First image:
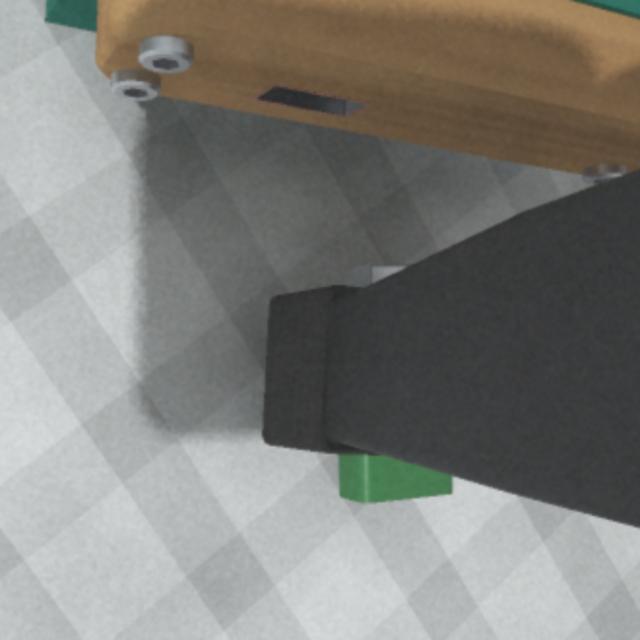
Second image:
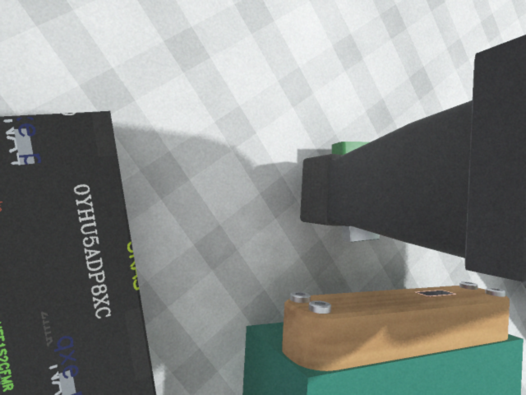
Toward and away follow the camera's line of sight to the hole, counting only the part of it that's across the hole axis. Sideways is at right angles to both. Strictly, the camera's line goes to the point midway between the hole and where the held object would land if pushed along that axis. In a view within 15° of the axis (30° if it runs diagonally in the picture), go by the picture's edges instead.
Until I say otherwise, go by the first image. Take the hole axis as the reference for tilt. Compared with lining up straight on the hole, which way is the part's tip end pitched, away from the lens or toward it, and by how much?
Toward the lens, 5°
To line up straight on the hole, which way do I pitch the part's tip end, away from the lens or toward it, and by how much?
Away from the lens, 5°
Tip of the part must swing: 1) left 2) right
2
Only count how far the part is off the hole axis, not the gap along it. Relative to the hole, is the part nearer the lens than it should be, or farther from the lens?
Farther
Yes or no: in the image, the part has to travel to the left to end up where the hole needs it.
Yes
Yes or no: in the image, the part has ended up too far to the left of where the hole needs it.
No
